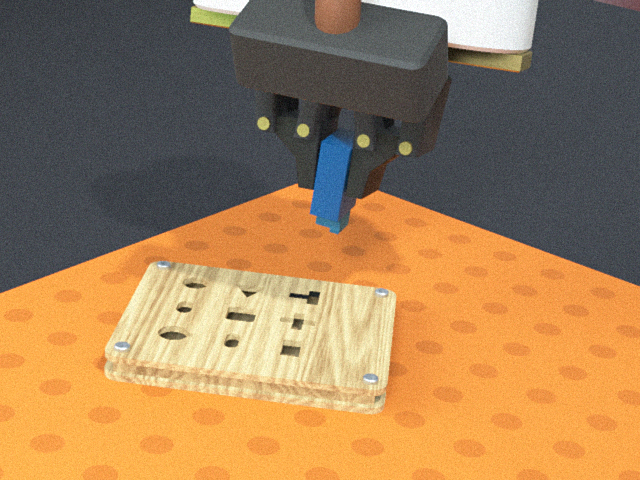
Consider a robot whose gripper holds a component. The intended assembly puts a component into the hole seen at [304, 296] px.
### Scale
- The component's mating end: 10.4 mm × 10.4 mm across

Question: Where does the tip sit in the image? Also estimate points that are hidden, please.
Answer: (329, 226)
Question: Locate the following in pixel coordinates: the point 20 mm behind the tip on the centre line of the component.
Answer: (338, 175)
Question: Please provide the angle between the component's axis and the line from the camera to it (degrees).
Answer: 67°
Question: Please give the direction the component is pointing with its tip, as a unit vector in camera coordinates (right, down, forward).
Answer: [-0.16, 0.90, 0.41]
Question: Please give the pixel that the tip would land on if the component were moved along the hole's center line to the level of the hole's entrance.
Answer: (323, 285)
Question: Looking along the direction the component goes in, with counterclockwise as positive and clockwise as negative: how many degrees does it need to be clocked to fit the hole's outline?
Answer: 15°
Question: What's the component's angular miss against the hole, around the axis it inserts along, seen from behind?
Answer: 15 degrees clockwise
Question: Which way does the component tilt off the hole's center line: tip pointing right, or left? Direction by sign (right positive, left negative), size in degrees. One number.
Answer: -4
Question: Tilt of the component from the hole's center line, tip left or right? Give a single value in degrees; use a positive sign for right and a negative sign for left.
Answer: -4
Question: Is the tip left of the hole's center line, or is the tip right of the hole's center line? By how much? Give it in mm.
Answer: right, 6.8 mm
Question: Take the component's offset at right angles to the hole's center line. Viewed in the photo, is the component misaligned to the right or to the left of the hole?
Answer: Right
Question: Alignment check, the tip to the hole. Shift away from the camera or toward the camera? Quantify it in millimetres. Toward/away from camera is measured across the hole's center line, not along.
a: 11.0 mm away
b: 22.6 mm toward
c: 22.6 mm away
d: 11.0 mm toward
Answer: d
